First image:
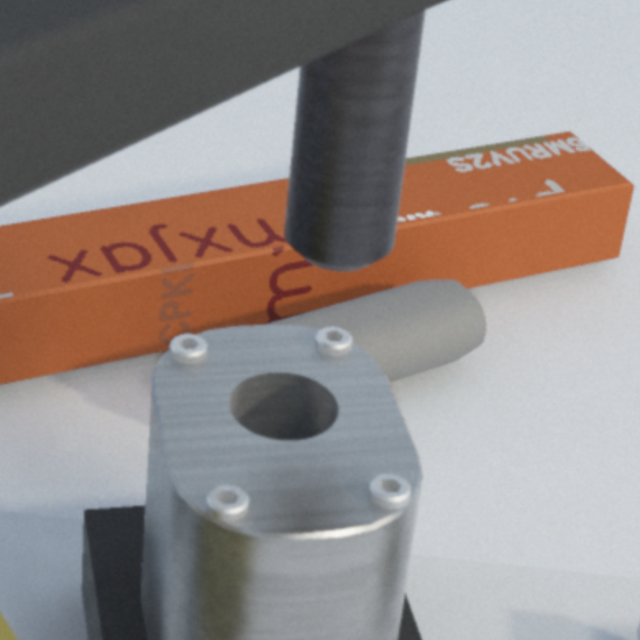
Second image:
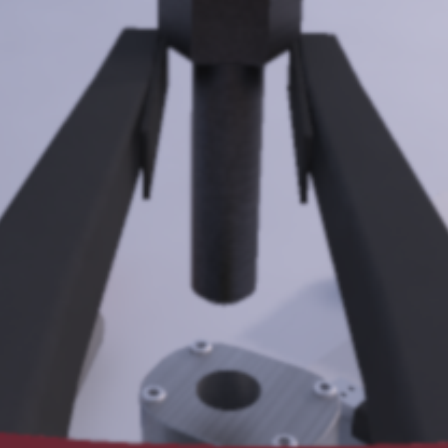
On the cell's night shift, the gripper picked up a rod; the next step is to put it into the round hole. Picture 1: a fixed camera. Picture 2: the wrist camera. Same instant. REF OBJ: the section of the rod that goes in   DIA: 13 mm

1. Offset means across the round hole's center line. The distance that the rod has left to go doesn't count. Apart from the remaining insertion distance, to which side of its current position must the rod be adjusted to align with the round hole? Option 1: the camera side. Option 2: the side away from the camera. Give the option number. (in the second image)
1
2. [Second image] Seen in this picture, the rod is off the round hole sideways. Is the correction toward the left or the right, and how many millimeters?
Toward the right, 1.5 mm
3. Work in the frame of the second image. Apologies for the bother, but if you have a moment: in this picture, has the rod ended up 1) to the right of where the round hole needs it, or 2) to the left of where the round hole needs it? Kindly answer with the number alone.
2
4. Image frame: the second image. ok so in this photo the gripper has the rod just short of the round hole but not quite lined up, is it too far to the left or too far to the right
too far to the left
